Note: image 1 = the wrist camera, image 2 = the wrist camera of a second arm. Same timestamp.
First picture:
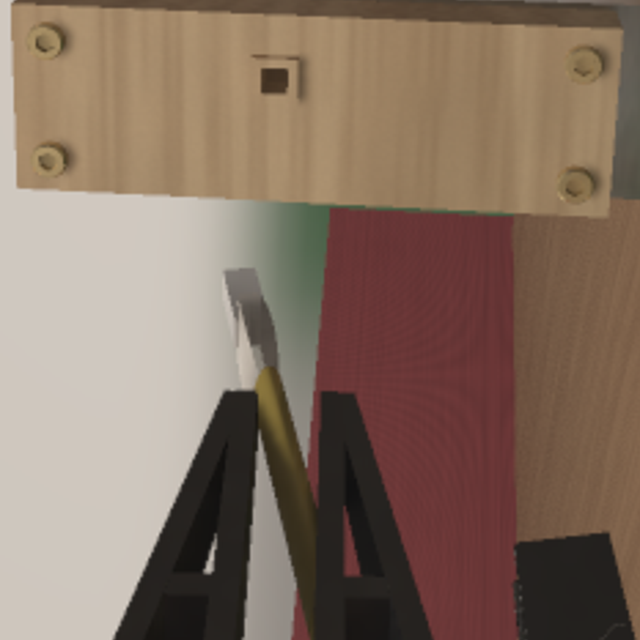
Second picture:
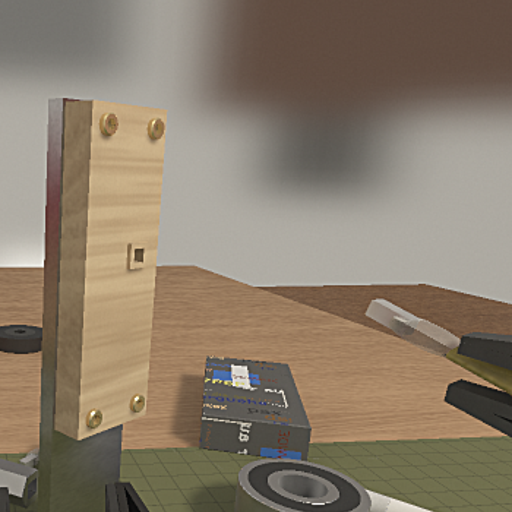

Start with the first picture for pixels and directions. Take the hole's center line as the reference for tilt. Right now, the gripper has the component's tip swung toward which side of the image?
Left
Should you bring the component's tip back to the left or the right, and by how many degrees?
The right, 19°
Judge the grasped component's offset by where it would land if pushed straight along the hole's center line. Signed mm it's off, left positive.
-3.0 mm
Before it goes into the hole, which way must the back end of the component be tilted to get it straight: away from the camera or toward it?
The back end must be tilted 8° toward the camera.
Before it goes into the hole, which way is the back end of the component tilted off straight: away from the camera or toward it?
The back end is tilted 8° away from the camera.
